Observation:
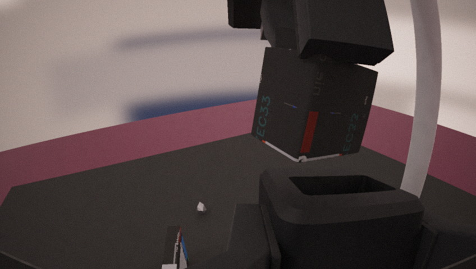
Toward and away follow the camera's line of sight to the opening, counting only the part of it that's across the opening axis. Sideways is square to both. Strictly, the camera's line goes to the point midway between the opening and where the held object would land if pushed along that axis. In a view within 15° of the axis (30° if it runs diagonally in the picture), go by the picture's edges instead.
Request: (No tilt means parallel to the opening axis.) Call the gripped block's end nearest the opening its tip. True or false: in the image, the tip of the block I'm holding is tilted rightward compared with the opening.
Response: False
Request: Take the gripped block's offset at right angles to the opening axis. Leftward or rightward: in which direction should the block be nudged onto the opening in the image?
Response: Rightward
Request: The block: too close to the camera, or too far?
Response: Too close
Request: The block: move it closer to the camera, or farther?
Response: Farther
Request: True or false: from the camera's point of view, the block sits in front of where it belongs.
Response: True
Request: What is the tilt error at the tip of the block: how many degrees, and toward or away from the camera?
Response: 11° away from the camera
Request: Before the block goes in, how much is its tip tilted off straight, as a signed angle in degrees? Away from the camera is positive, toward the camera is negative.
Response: +11°
